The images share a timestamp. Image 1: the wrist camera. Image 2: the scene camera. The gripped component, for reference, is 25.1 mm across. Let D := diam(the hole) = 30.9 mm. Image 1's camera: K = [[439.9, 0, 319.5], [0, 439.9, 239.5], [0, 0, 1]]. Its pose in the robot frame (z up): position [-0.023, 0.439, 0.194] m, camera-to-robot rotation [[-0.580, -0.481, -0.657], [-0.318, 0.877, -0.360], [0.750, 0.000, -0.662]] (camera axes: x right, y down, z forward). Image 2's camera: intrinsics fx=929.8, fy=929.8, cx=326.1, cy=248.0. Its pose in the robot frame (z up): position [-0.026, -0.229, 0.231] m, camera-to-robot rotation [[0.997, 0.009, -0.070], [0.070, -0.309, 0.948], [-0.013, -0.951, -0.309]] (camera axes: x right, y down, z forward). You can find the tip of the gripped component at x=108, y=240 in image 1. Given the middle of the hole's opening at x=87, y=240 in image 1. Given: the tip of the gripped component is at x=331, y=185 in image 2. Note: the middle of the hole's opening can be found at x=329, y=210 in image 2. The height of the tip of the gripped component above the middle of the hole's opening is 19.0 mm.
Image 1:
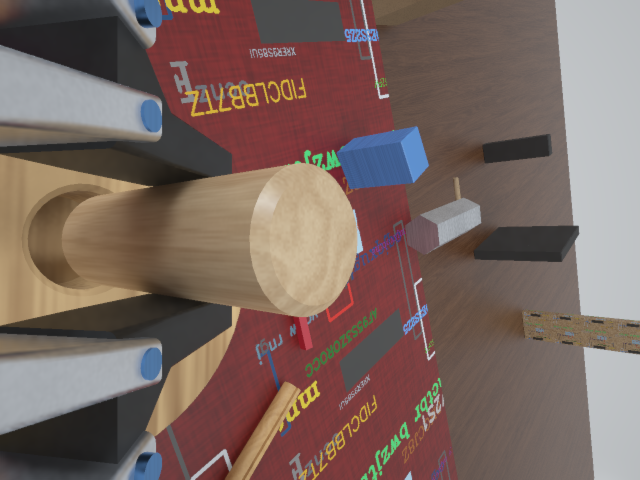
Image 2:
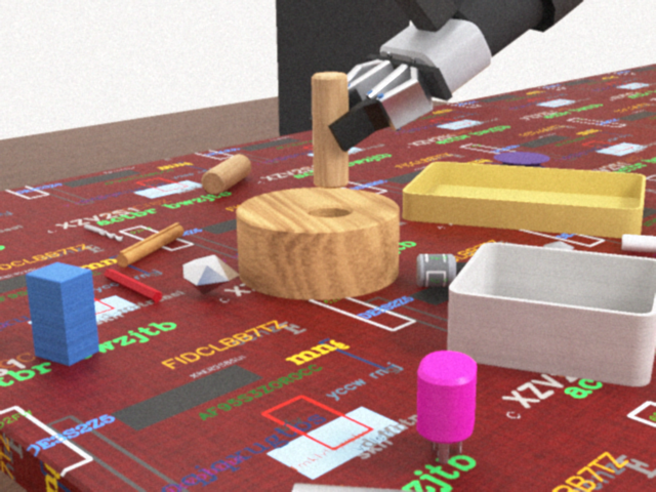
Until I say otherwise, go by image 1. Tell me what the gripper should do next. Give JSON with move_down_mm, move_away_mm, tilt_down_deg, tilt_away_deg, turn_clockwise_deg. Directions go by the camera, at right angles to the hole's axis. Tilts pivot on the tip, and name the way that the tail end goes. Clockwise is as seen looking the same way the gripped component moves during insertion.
{"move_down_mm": 0.0, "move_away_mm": 1.6, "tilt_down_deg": 0, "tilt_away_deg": 0, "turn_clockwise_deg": 0}
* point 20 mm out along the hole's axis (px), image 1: x=115, y=240
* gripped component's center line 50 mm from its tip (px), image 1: x=214, y=240
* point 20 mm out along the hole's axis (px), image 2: x=329, y=183
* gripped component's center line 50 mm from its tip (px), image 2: x=330, y=115
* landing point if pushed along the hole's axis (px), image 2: x=331, y=210
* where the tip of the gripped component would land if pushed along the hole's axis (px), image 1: x=81, y=240
